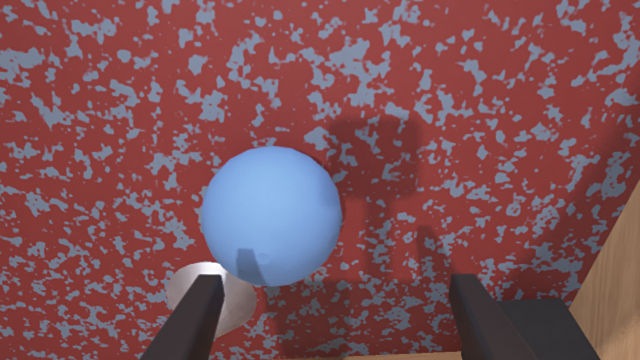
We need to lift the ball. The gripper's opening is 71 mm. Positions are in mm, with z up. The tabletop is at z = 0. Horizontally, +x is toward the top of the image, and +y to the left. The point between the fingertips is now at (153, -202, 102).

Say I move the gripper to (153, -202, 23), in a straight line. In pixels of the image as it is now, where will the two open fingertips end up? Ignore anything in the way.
(259, 172) and (410, 170)

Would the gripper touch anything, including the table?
Yes

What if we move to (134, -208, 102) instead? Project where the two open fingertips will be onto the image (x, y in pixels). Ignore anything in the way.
(247, 331) and (460, 331)

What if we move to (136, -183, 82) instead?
(188, 283) and (378, 283)
